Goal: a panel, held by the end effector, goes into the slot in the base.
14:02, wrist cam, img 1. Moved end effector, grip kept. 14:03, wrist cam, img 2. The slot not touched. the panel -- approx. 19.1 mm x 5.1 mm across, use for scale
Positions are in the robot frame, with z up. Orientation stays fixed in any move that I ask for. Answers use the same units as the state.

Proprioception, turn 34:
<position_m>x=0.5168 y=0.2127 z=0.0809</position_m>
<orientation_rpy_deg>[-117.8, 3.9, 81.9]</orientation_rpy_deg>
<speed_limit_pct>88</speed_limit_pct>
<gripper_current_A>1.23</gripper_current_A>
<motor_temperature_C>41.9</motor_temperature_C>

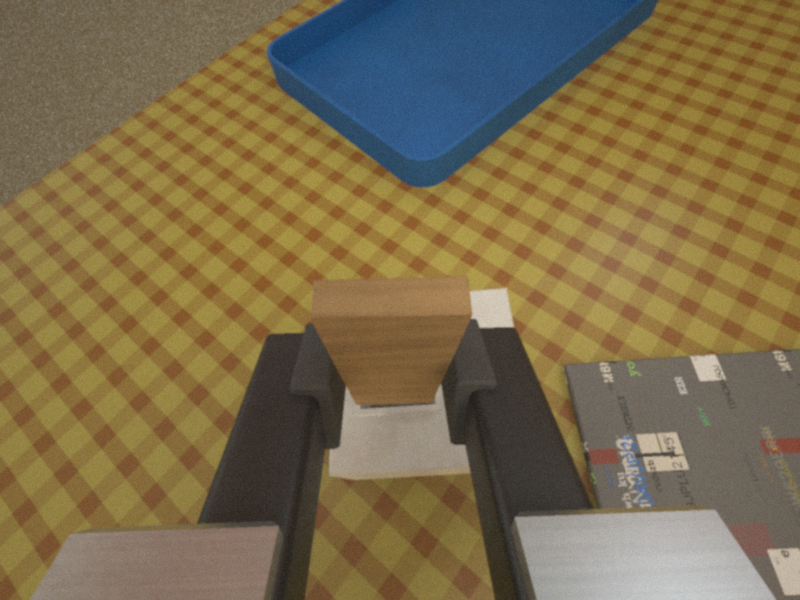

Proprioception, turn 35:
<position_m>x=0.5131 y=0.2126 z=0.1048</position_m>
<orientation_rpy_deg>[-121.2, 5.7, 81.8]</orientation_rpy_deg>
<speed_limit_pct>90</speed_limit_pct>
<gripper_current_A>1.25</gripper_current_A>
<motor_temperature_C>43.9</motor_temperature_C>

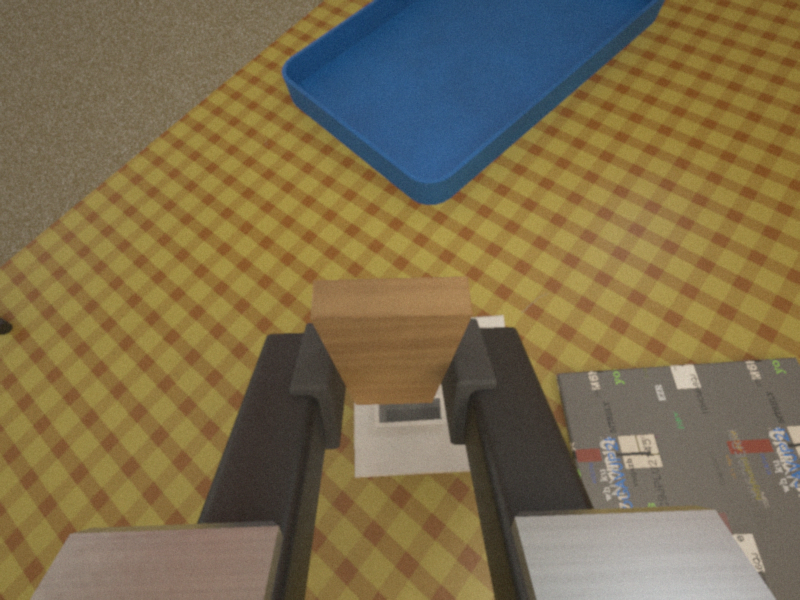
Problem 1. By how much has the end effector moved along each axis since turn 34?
x=-0.0037 y=-0.0001 z=0.0239
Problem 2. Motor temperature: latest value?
43.9 C
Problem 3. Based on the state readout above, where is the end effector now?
x=0.5131 y=0.2126 z=0.1048
